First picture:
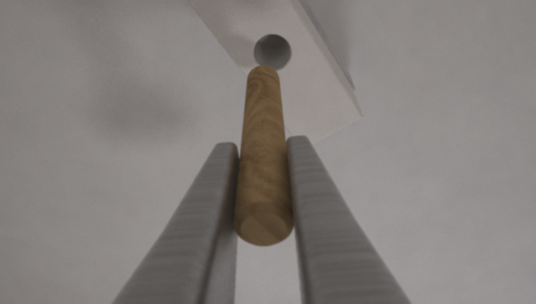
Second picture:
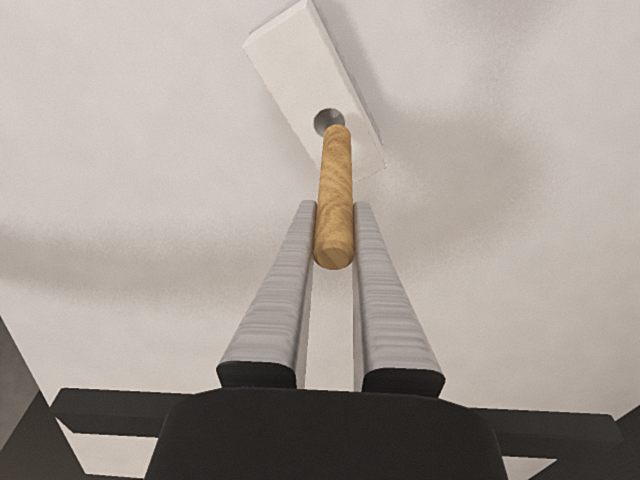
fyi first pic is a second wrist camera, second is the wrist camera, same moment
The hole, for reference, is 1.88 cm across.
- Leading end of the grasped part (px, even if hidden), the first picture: (263, 79)
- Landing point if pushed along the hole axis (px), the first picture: (264, 59)
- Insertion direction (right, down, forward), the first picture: [0.03, -0.58, 0.81]
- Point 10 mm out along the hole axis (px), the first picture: (271, 60)
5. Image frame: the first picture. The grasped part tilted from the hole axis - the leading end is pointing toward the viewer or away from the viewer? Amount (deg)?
Away, 2.7°
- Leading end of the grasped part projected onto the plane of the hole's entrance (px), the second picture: (336, 119)
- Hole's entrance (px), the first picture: (272, 53)
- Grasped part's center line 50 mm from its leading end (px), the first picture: (263, 134)
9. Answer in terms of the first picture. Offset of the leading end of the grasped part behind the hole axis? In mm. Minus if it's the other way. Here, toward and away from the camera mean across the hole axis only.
3.7
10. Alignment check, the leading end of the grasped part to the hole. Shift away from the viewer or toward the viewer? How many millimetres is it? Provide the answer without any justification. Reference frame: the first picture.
Toward, 3.7 mm
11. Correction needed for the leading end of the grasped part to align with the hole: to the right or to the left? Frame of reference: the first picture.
Right
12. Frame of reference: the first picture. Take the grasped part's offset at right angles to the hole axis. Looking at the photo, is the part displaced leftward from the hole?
Yes
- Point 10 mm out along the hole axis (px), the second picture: (329, 131)
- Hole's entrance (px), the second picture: (329, 124)
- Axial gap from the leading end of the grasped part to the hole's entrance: 24.0 mm
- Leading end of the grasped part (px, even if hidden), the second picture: (337, 135)
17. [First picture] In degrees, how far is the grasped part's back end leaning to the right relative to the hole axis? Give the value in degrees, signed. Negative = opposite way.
1.8
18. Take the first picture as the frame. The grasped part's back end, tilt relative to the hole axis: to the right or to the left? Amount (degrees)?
Right, 1.8°
